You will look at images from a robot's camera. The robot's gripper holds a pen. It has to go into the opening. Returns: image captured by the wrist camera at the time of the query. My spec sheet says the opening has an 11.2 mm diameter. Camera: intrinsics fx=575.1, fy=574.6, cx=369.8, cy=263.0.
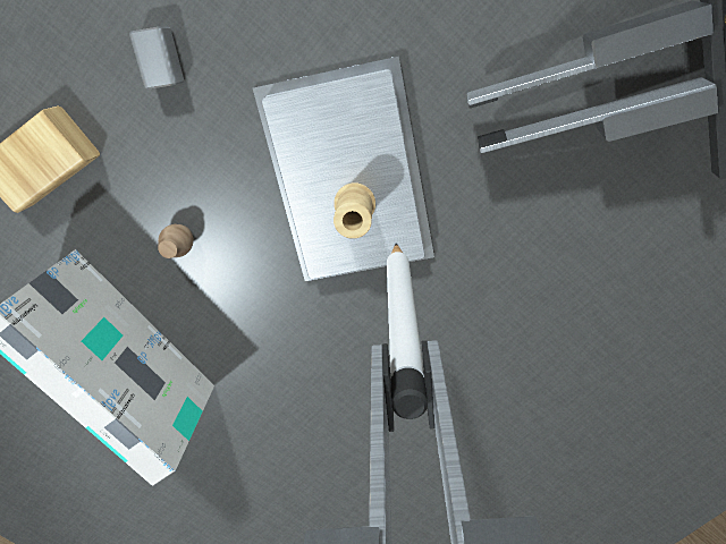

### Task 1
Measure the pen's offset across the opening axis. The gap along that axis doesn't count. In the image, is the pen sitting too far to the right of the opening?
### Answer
Yes

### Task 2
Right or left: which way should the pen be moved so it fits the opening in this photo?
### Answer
left

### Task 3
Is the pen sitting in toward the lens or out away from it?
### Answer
in

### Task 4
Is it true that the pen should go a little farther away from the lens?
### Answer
Yes
